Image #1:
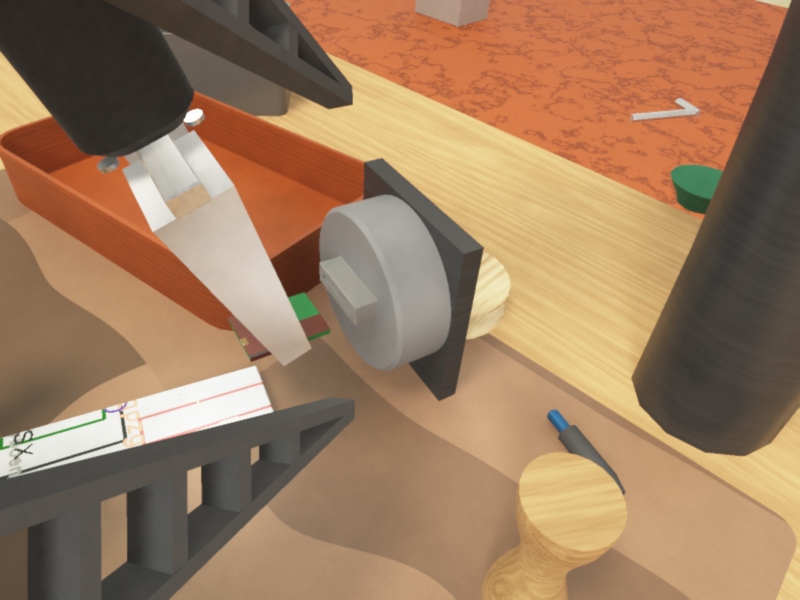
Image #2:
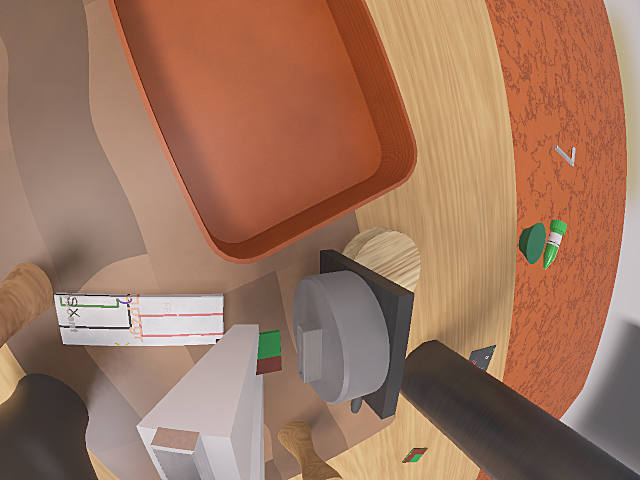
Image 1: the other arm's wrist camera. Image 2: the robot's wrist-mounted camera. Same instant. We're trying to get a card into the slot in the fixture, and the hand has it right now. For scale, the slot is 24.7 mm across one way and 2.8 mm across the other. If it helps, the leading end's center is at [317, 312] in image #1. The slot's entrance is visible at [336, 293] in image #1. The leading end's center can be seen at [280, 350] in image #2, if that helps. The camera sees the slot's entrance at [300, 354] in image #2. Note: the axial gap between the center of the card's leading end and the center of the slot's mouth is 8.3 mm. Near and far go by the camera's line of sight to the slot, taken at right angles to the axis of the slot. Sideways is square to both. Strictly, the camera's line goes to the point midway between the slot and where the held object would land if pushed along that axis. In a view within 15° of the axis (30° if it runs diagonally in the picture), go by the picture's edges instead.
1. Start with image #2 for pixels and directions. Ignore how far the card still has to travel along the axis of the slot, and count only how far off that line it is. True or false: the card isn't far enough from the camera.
False

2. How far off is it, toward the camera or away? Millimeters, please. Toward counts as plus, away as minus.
-5.4 mm

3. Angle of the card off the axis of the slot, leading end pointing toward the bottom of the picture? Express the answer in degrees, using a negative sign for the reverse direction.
0
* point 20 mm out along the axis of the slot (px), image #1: [289, 309]
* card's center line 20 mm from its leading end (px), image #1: [269, 328]
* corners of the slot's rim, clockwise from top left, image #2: [299, 332], [301, 335], [301, 375], [299, 372]
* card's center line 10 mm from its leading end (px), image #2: [261, 354]
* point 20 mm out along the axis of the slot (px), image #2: [261, 362]
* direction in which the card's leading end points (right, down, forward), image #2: [0.91, -0.08, 0.40]
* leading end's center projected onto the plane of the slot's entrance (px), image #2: [295, 347]
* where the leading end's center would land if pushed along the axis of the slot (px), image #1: [336, 305]
